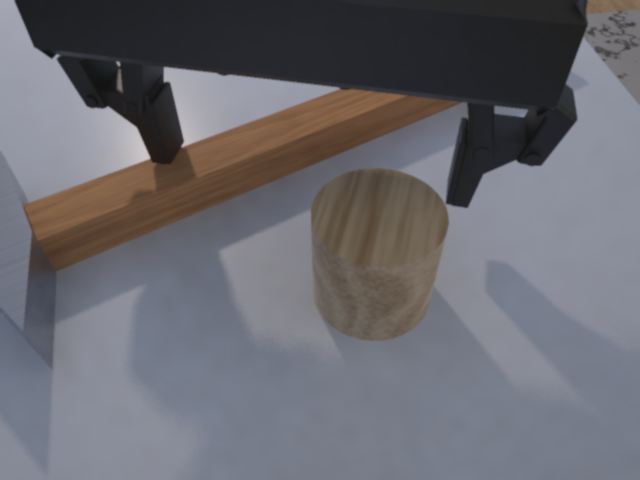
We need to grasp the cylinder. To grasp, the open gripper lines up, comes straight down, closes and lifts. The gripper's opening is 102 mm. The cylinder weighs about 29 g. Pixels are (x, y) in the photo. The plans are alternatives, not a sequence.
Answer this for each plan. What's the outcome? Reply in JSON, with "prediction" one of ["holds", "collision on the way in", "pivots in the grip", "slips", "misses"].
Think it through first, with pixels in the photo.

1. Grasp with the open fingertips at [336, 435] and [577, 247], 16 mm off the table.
Way in: clear.
Between the pads: nothing. They close 10 mm to the side of it.
Answer: {"prediction": "misses"}

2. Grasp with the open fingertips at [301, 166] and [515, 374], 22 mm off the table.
Way in: clear.
The fingers overlap it by 16 mm from their tips.
Width at the pads: 40 mm
Once gripped, the pads press on it head-on.
Weight: about 29 g
Center of mass: [374, 254], 3 mm horizontally from the middle of where it's gripped
The pads can hold that.
Answer: {"prediction": "holds"}

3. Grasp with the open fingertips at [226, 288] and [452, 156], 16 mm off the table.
Way in: clear.
The fingers overlap it by 22 mm from their tips.
They meet a corner or a slope.
That's too steep for friction to hold.
Answer: {"prediction": "slips"}

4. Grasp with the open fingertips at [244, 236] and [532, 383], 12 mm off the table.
Way in: clear.
The fingers overlap it by 25 mm from their tips.
Width at the pads: 38 mm
Once gripped, the pads press on it about 20° from head-on.
Weight: about 29 g
Center of mass: [374, 254], 13 mm horizontally from the middle of where it's gripped
The pads can hold that.
Answer: {"prediction": "holds"}

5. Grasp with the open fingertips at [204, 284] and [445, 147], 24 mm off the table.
Way in: clear.
The fingers overlap it by 14 mm from their tips.
They meet a corner or a slope.
That's too steep for friction to hold.
Answer: {"prediction": "slips"}

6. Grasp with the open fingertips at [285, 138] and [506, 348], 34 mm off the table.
Way in: clear.
The fingers overlap it by 4 mm from their tips.
Width at the pads: 39 mm
Once gripped, the pads press on it head-on.
Weight: about 29 g
Center of mass: [374, 254], 1 mm horizontally from the middle of where it's gripped
The pads can hold that.
Answer: {"prediction": "holds"}
